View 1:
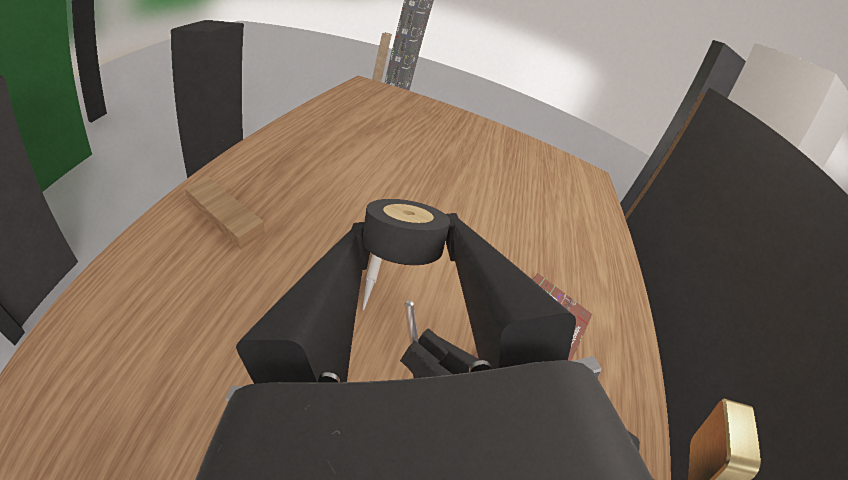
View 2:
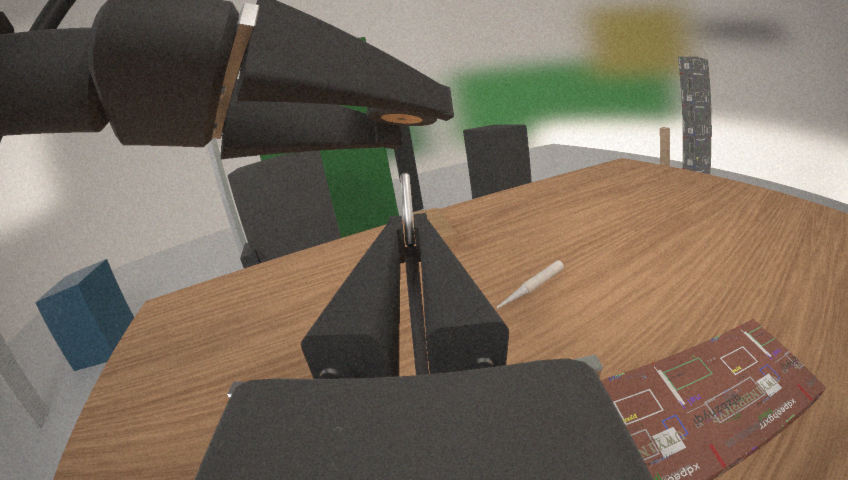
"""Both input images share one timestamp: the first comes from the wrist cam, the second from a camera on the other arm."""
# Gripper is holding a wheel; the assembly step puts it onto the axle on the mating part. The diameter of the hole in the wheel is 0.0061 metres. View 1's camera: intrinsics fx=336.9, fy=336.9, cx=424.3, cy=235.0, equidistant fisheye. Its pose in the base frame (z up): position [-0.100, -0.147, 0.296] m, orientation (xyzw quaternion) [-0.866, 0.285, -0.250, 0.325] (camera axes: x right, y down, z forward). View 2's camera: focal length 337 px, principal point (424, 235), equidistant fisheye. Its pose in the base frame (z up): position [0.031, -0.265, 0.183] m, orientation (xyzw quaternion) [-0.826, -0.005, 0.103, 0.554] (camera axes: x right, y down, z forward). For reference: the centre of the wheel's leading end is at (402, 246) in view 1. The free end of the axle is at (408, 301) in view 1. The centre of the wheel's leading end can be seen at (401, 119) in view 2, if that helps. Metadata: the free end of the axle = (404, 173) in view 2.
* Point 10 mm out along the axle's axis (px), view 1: (406, 286)
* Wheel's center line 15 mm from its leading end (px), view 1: (407, 217)
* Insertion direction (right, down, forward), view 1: [0.08, 0.91, 0.40]
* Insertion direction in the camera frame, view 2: [0.09, 0.99, -0.10]
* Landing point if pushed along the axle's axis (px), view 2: (405, 173)
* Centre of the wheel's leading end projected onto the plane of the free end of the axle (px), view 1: (409, 301)

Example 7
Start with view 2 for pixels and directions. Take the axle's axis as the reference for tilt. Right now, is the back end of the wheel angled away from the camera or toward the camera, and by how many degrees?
Toward the camera, 13 degrees

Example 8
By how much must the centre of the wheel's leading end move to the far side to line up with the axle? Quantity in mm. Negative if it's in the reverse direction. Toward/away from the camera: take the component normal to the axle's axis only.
-0.1
